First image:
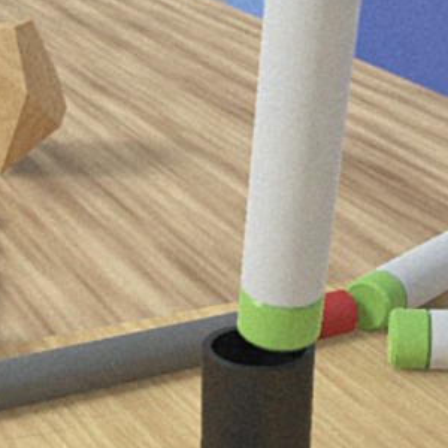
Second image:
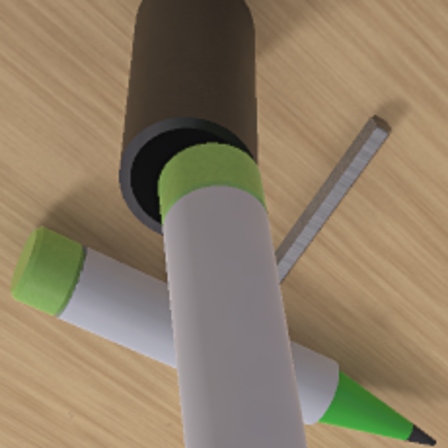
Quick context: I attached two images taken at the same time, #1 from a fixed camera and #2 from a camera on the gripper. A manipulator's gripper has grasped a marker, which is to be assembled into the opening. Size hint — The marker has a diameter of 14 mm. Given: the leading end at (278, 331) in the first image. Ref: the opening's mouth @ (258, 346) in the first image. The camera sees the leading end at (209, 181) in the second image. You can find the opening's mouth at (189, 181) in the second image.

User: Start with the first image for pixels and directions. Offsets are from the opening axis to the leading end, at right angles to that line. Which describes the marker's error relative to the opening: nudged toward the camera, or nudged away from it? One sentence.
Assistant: It's nudged away from the camera.
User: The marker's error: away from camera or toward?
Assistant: Away from the camera.
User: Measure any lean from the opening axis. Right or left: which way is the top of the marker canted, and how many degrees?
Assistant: Right, 3.3 degrees
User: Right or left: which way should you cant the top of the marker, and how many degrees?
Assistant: Left, 3.3 degrees
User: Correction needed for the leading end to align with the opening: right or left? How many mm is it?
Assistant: 3.3 mm left
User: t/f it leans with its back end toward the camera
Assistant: true
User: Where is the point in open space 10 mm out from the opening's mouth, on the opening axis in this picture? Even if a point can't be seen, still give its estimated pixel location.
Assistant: (260, 291)
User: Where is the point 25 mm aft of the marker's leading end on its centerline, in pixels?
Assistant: (292, 200)
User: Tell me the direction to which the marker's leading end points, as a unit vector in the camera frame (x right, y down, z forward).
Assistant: [-0.08, 0.86, 0.50]
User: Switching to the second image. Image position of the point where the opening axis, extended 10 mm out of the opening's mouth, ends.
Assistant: (187, 224)
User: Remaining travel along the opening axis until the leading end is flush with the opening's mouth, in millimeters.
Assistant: 2.5 mm
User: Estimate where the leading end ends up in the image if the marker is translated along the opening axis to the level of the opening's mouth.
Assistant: (210, 171)
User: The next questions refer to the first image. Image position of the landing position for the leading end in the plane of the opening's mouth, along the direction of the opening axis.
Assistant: (277, 345)
